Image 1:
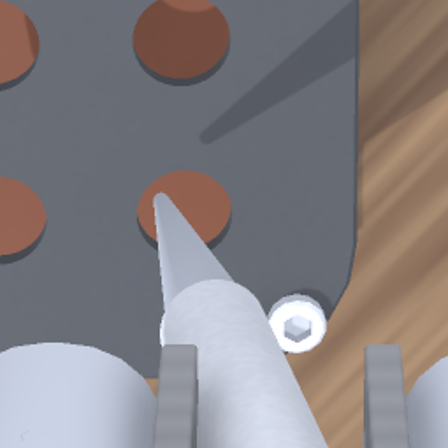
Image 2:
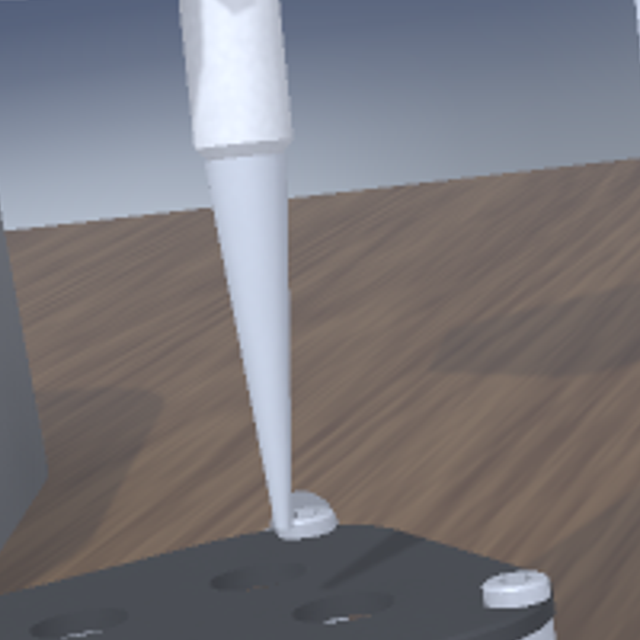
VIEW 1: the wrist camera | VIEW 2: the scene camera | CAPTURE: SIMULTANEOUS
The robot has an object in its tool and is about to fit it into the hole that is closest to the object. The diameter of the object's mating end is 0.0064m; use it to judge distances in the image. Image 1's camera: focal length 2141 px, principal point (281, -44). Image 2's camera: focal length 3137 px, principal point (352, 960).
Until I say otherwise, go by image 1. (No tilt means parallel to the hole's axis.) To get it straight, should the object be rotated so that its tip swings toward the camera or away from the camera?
Toward the camera

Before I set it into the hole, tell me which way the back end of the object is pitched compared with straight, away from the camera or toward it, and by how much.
Toward the camera by 6°

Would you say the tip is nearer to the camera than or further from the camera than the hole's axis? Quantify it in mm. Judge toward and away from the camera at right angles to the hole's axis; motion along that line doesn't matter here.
4.4 mm nearer

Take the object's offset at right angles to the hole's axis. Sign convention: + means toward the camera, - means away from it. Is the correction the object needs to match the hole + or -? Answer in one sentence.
The correction is -.

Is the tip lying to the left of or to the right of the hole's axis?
left

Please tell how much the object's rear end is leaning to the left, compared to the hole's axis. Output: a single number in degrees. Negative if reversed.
-6
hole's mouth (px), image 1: (184, 214)
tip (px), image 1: (161, 199)
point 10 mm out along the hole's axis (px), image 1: (188, 265)
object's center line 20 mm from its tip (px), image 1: (194, 282)
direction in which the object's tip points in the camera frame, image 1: [-0.18, -0.20, 0.96]
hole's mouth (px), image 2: (343, 607)
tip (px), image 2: (284, 529)
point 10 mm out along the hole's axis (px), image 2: (324, 483)
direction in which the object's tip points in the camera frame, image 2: [0.10, 0.97, 0.22]
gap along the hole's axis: 6.3 mm
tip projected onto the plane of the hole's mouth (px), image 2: (296, 605)
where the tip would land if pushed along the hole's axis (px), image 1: (159, 170)

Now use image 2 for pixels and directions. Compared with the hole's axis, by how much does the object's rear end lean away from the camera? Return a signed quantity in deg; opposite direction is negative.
8

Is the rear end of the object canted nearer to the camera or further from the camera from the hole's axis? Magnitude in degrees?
8° further
